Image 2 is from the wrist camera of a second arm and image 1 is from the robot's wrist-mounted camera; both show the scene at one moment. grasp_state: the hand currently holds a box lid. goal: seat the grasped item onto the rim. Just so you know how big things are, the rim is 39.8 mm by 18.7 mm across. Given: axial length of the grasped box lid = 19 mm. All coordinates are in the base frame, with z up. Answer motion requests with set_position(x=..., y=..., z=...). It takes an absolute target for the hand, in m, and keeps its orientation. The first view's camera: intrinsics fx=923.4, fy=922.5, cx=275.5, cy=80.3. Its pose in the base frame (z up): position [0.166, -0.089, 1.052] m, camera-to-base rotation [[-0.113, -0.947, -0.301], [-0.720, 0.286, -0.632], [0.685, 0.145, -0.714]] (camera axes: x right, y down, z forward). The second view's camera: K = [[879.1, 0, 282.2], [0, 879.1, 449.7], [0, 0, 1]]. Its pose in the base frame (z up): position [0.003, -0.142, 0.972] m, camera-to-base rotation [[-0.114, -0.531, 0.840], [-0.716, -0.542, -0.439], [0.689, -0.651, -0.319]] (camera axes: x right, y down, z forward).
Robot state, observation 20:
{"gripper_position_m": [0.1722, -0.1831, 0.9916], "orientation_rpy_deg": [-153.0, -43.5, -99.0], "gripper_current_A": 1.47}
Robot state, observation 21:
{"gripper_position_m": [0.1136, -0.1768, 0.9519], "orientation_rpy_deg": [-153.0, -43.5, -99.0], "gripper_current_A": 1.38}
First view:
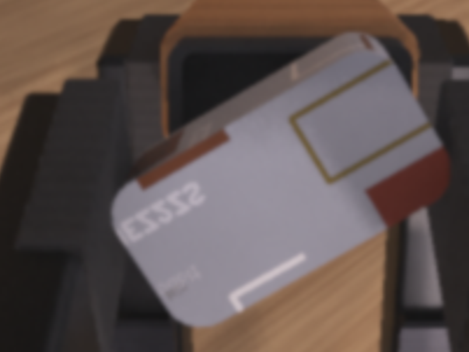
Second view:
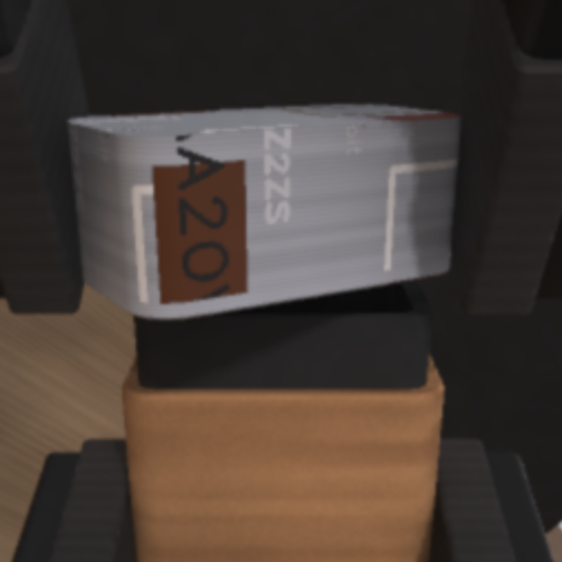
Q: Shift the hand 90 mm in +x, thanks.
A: set_position(x=0.2036, y=-0.1768, z=0.9519)
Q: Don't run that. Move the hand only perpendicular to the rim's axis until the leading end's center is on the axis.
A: set_position(x=0.1210, y=-0.1791, z=0.9529)
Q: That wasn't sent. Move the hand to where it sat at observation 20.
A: set_position(x=0.1722, y=-0.1831, z=0.9916)
